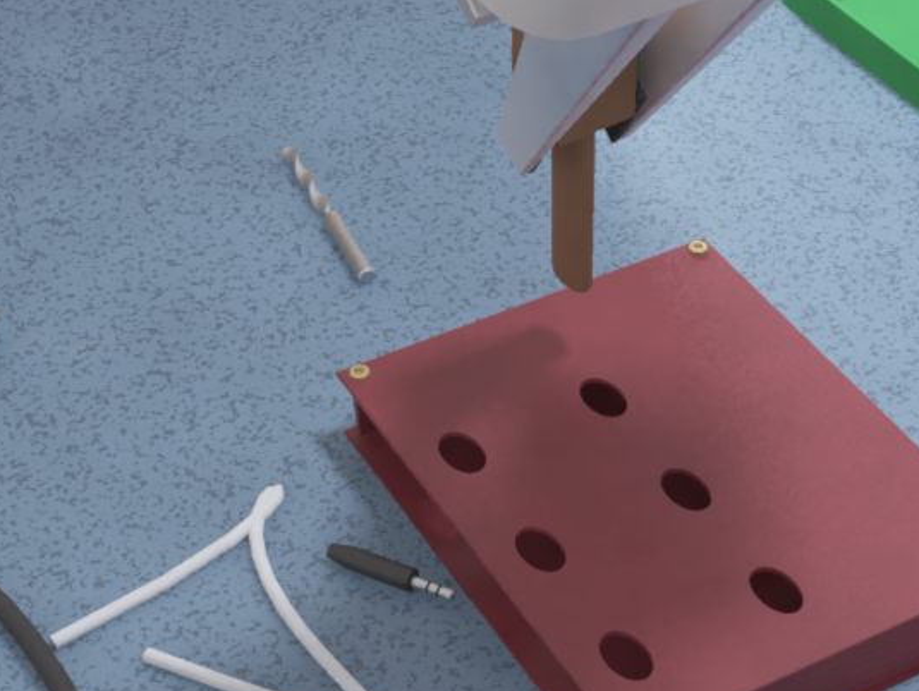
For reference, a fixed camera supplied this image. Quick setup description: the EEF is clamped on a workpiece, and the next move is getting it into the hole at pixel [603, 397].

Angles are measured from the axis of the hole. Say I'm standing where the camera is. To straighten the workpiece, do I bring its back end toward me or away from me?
Away
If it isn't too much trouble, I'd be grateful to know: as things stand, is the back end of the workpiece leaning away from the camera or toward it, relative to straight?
Toward
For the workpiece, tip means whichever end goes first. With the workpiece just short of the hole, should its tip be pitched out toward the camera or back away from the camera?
Out toward the camera
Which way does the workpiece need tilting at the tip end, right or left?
Right
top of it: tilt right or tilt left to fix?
left
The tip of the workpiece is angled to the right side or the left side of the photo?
It is angled to the left side.
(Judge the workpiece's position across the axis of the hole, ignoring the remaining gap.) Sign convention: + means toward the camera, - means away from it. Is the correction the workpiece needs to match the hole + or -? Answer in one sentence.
The correction is +.
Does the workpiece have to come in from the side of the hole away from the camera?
Yes
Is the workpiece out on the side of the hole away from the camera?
Yes
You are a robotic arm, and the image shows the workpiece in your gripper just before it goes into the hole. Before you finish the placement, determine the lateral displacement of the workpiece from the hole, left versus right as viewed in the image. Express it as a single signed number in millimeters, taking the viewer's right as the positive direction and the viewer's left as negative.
-8.0 mm
